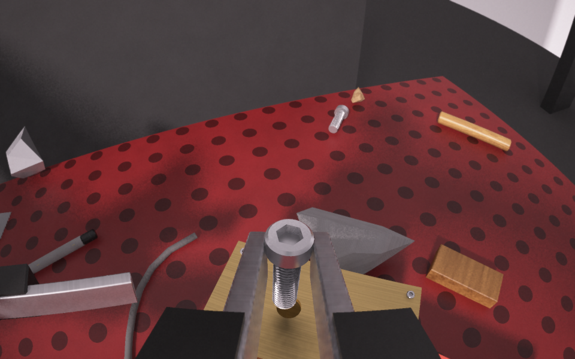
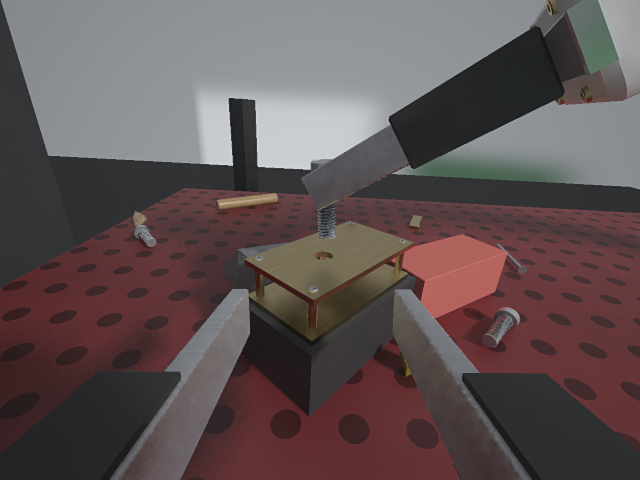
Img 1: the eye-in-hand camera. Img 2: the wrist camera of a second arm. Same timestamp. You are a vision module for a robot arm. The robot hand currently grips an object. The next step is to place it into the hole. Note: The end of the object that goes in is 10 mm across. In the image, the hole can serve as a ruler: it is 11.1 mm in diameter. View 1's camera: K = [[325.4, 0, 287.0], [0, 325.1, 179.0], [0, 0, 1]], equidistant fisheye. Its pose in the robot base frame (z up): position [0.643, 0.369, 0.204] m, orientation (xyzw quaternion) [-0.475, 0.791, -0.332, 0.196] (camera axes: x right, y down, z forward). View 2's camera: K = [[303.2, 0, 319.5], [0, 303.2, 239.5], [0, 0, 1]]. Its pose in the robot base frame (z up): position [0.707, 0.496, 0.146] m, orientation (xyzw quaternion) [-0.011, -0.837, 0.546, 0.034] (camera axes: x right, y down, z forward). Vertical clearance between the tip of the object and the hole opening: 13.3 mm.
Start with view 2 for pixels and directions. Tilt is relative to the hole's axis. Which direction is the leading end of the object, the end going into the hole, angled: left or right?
right
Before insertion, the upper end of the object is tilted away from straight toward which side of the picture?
Left
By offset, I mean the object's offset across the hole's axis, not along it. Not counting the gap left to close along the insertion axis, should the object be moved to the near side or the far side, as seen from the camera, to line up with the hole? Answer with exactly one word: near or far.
far
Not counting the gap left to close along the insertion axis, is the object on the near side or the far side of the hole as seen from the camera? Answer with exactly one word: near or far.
near
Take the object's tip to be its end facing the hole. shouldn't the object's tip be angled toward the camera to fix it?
no
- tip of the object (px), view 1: x=284, y=299
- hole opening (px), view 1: x=288, y=307
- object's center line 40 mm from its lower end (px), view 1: x=289, y=236
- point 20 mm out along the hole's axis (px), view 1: x=289, y=287
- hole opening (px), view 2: x=323, y=255
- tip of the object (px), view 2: x=326, y=236
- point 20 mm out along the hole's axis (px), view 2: x=325, y=223
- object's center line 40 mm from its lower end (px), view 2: x=325, y=161
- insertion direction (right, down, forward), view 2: [-0.05, 0.92, 0.40]
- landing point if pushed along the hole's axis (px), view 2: x=325, y=258
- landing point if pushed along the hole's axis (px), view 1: x=284, y=311
